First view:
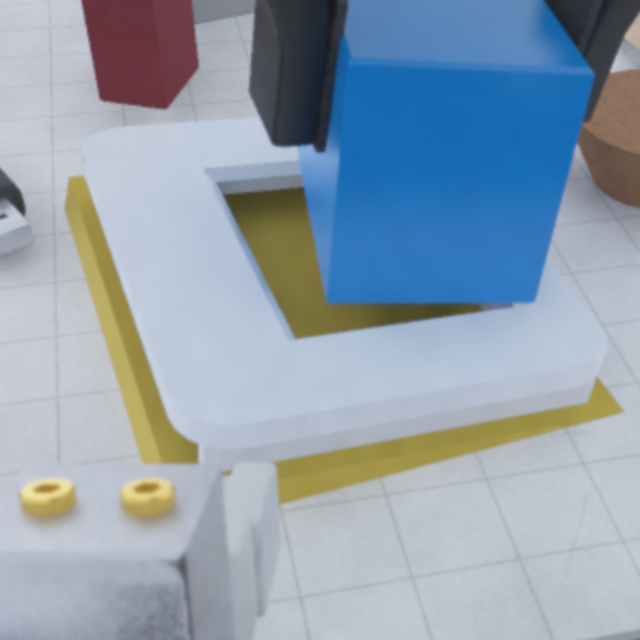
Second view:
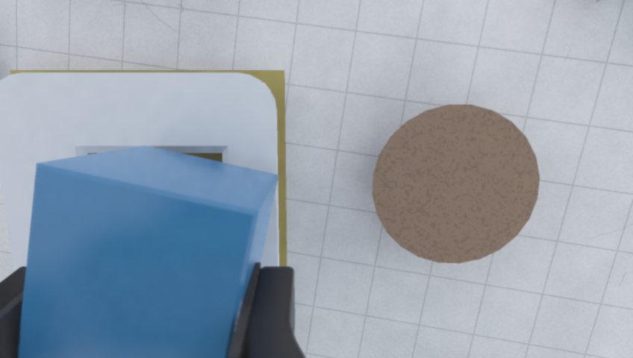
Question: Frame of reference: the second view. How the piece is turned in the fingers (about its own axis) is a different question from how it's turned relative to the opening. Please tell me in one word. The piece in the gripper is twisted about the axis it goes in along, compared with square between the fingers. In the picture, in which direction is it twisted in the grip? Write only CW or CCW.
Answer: CW

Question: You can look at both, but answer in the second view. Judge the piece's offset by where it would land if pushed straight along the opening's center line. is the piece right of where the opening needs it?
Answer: yes

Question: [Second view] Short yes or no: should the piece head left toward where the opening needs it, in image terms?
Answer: Yes

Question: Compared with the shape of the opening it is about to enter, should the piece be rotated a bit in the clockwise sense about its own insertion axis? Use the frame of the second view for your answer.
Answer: No

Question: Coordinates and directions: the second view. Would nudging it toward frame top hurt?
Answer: No

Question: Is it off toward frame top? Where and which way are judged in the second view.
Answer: No
